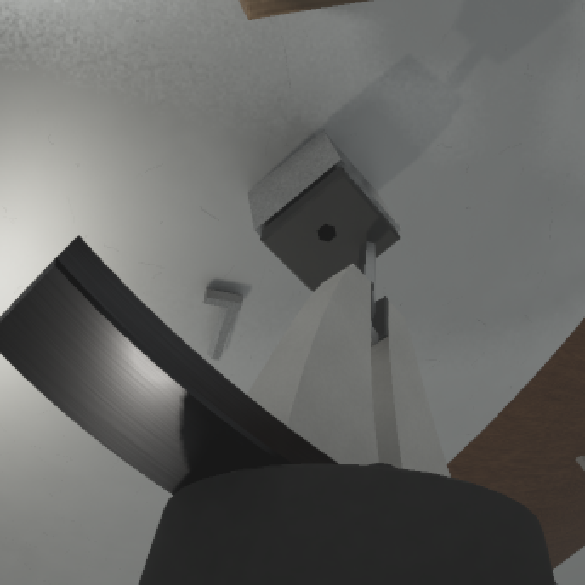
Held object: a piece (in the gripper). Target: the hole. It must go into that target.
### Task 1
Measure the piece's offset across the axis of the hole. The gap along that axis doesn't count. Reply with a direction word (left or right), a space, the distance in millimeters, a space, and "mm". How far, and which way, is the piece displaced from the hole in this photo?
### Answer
right 10.7 mm
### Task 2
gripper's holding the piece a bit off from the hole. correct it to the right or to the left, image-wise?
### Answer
to the left
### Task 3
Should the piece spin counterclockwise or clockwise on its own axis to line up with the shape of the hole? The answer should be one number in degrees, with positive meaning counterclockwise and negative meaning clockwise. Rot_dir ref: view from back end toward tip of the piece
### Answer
0
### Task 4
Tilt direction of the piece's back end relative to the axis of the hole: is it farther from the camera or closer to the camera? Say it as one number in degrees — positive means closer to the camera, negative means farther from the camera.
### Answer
-3
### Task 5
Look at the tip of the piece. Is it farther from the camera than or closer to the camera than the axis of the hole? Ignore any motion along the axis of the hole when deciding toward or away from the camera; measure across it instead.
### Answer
farther
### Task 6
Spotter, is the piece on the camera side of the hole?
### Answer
No
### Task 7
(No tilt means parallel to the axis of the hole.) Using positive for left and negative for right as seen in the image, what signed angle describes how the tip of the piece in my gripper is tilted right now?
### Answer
-13°
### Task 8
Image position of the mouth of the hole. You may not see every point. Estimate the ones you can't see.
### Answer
(326, 233)
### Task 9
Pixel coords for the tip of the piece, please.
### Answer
(367, 248)
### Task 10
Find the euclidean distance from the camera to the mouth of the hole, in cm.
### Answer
15.9 cm
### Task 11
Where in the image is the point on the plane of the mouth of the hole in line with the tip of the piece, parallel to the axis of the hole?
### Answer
(366, 244)
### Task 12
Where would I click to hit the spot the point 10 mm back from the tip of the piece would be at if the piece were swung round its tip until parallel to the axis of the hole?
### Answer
(373, 262)
